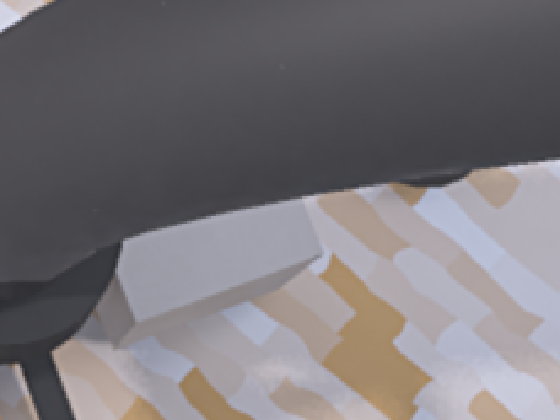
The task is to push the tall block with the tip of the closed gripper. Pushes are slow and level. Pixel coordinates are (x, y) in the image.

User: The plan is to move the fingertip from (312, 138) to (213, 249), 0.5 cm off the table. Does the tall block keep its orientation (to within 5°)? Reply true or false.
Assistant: true
